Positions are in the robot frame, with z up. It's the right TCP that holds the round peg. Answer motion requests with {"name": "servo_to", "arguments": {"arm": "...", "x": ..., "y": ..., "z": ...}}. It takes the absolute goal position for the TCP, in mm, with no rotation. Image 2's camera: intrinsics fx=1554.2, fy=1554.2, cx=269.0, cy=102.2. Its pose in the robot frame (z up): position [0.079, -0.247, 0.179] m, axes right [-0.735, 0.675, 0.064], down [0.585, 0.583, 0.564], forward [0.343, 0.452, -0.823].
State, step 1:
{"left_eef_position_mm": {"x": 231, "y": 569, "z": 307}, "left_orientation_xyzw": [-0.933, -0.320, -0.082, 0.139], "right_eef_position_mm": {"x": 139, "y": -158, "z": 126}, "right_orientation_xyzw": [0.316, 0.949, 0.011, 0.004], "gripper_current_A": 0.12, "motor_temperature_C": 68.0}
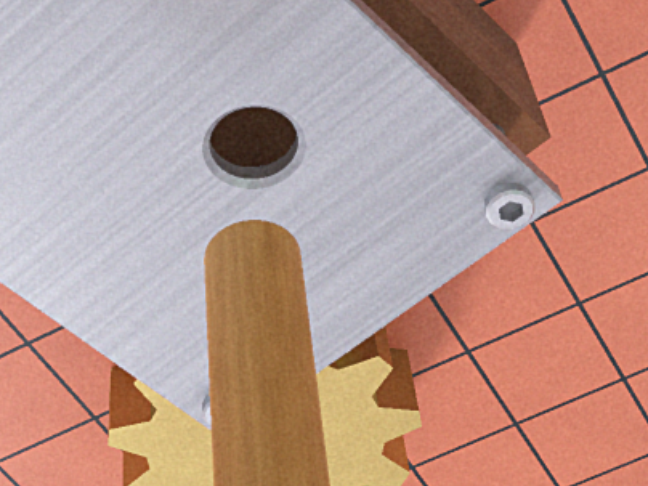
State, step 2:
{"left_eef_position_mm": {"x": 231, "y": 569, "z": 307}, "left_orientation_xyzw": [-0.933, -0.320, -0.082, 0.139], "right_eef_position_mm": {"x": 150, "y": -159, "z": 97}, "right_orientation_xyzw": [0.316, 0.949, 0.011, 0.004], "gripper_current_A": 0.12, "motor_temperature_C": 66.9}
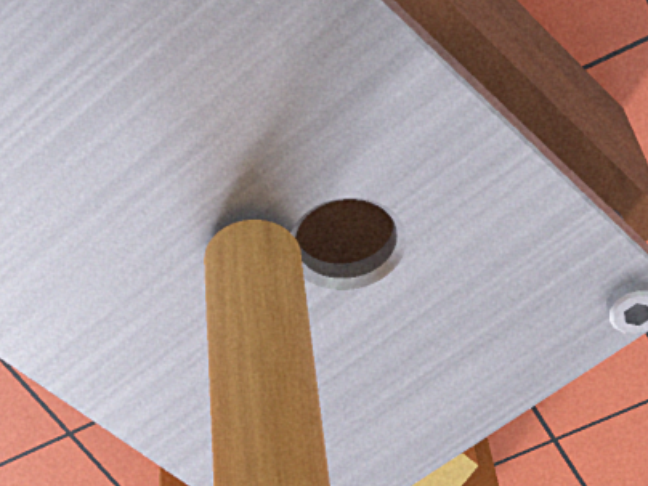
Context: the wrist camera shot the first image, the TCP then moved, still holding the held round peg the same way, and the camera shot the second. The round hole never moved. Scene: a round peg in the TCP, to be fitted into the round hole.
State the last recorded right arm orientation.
[0.316, 0.949, 0.011, 0.004]

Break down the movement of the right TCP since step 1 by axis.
{"x": 11, "y": -1, "z": -29}

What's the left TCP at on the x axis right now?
231

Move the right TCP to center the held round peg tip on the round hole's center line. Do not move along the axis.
{"name": "servo_to", "arguments": {"arm": "right", "x": 142, "y": -152, "z": 97}}
